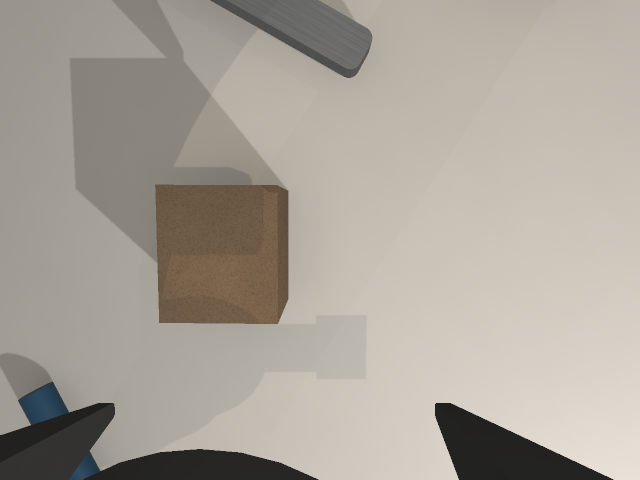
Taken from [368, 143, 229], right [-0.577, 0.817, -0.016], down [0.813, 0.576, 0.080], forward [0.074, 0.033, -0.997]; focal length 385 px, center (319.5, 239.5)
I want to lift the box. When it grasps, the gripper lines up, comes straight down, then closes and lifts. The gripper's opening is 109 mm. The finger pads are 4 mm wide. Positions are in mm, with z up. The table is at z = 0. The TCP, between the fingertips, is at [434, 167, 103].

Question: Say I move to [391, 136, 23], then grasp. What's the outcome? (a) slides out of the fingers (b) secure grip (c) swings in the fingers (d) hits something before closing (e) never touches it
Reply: d

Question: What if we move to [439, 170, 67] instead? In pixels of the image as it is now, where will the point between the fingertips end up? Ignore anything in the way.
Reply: [282, 378]
